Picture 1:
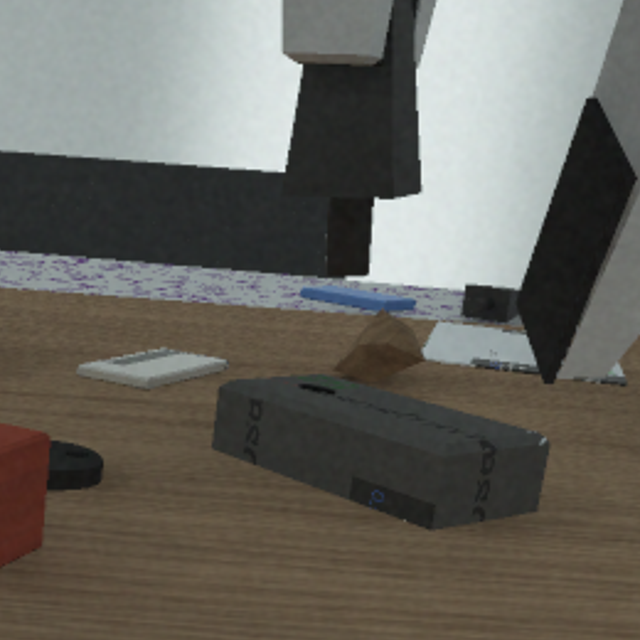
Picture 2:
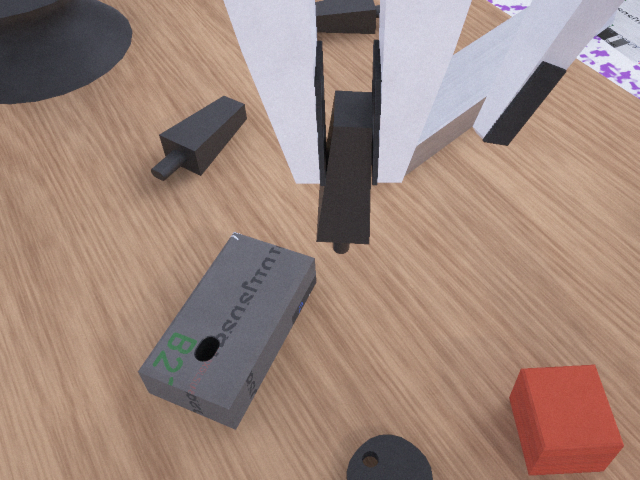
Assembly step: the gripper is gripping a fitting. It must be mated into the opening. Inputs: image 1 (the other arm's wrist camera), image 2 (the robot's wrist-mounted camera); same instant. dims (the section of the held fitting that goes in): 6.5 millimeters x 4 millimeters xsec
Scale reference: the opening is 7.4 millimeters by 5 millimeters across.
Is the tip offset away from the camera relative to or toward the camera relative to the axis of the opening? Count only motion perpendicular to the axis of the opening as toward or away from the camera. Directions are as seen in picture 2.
Away

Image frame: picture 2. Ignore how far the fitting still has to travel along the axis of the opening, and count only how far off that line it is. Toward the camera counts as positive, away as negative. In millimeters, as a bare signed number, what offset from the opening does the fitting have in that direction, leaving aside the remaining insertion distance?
-7.1

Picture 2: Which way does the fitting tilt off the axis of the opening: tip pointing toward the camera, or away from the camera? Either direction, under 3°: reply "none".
Away

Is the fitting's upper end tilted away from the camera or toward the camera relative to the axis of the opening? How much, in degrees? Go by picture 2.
Toward, 4.3°

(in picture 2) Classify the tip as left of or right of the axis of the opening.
Right

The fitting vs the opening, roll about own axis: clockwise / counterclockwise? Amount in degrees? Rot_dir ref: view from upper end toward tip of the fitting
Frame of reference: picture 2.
Counterclockwise, 21.3°

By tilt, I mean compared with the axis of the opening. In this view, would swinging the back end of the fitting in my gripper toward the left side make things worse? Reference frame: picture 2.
No

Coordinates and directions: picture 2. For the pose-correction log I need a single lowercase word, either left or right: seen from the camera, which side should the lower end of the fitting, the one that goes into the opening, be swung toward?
right

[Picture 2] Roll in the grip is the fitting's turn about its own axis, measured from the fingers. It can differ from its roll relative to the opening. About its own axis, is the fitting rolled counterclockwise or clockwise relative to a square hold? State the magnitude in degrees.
Clockwise, 1.3°

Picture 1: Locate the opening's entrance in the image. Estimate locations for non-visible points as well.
[318, 388]

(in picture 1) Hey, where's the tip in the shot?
[346, 274]

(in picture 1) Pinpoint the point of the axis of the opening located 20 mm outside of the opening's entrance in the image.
[333, 277]

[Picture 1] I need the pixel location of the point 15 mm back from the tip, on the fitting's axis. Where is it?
[352, 169]

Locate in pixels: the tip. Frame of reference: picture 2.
[341, 243]

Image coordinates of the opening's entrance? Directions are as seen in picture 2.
[207, 348]

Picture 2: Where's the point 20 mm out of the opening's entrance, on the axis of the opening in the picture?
[192, 304]

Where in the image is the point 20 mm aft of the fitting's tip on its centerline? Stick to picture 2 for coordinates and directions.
[345, 189]

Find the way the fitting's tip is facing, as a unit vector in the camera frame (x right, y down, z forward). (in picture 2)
[-0.03, 0.60, 0.80]

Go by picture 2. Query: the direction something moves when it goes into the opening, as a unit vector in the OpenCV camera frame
[0.04, 0.65, 0.76]

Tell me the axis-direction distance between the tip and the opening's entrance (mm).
24.3 mm

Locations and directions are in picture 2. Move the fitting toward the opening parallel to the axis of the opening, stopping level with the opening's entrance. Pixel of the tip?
[342, 301]

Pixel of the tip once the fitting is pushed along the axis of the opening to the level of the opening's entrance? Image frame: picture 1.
[323, 434]

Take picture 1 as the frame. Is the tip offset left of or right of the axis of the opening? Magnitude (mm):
Right, 2.0 mm

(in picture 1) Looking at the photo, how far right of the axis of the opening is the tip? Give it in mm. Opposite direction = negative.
2.0

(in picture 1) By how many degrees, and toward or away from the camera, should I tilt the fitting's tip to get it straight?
2.4 degrees, toward the camera.

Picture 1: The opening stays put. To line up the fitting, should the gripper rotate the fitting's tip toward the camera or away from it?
Rotate the tip 2.4° toward the camera.
